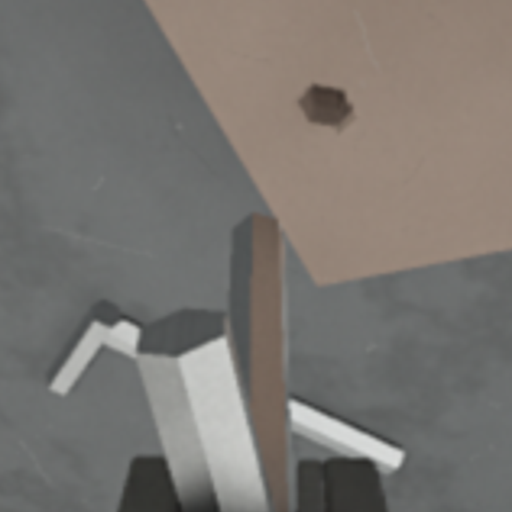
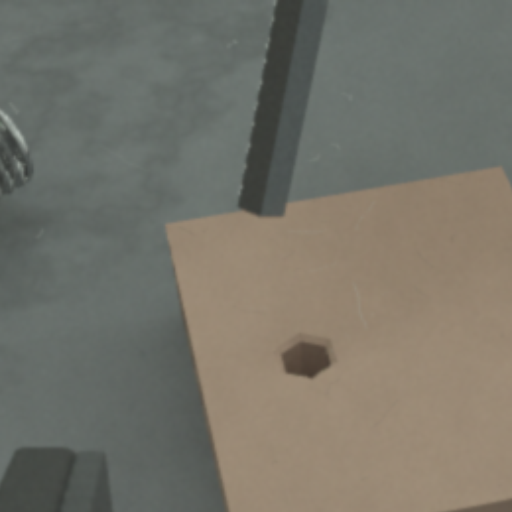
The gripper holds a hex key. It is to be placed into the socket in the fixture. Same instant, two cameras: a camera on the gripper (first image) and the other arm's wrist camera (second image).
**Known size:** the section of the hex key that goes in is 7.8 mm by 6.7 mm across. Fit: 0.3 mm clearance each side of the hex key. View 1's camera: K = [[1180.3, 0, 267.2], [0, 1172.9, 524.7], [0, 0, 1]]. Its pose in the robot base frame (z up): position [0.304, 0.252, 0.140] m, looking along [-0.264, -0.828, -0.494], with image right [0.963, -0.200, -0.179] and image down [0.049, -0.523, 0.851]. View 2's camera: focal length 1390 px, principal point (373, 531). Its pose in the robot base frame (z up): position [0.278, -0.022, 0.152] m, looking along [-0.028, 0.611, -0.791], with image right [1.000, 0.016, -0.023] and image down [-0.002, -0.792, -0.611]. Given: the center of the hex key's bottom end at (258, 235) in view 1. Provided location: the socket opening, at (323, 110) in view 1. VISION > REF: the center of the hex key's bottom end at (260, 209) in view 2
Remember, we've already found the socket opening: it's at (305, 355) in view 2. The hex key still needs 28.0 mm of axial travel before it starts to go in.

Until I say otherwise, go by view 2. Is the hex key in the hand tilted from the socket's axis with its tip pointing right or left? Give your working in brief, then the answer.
Tip at (260, 209)
20 mm back along its center line: (287, 70)
If it were straight, that would be at (247, 89)
The difference has a component of 42.3 px right
At about 7.46 px/mm, that's 42.3 / 7.46 = 5.7 mm
Its tail end leans asin(5.7 / 20) = 17° that way, so its tip points left
=> Left
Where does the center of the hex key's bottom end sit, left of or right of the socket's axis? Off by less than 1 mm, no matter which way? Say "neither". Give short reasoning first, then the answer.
Tip at (260, 209), socket at (305, 355)
Gap along the axis ≈ 28.0 mm
Pushed straight in, it lands at (276, 349)
Its miss has a component of 28.8 px left
Scale that way ≈ 6.29 px/mm
Offset = 28.8 / 6.29 = 4.6 mm
=> Left
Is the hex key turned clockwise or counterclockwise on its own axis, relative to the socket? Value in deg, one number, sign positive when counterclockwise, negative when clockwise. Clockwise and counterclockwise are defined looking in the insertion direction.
-13
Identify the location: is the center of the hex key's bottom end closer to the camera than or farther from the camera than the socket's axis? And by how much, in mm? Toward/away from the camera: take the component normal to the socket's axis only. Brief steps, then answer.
View 2: tip at (260, 209), socket at (305, 355)
View 1: tip at (258, 235), socket at (323, 110)
Let g be the gap along the axis, d the offset away from view 2's camera, and s the offset to the right in view 2
s ≈ -4.6 mm
In view 2 it looks 21.2 mm out along the axis: 0.71 g + 0.71 d + 0.01 s = 21.2
In view 1 it looks 18.5 mm out along the axis: 0.65 g - 0.68 d - 0.34 s = 18.5
Solving: g = 28.0 mm, d = 1.9 mm
=> Farther, 1.9 mm
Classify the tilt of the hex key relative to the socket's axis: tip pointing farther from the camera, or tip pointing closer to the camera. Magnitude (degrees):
Closer, 19 deg
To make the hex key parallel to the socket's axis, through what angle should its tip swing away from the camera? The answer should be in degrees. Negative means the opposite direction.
19
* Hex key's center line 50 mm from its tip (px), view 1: (257, 426)
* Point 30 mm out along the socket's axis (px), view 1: (290, 253)
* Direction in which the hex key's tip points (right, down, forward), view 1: [-0.01, -0.61, 0.79]
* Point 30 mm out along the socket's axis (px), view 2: (292, 205)
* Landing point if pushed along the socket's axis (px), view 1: (291, 103)
